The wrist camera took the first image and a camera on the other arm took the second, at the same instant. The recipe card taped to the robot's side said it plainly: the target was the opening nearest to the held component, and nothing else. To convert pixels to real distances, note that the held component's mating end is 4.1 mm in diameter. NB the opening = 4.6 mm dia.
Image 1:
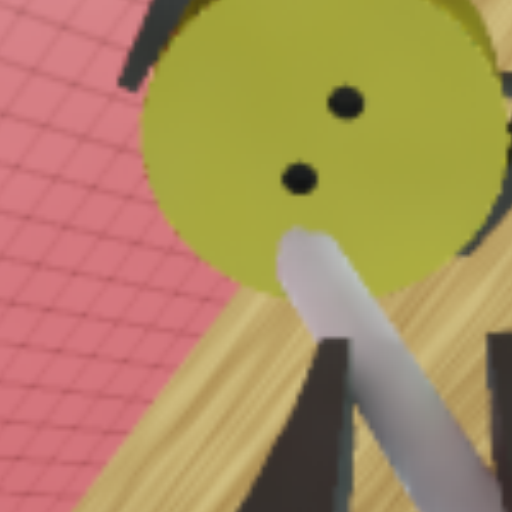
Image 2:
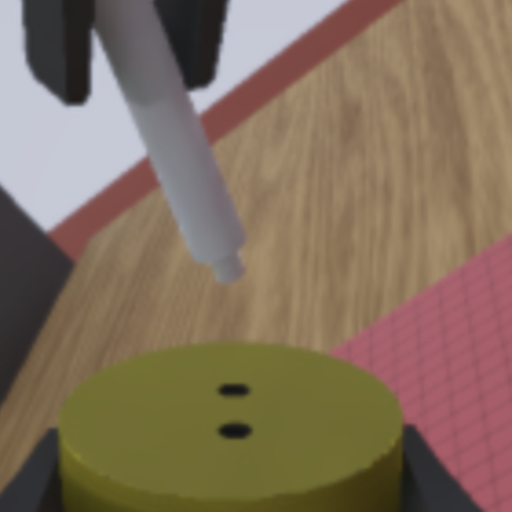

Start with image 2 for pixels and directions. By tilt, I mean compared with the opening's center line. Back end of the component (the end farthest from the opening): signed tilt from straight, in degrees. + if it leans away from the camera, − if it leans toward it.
-7°

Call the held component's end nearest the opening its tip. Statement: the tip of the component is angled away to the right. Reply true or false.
true

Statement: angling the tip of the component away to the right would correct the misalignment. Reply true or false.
false

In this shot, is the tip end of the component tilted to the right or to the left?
It's tilted to the right.
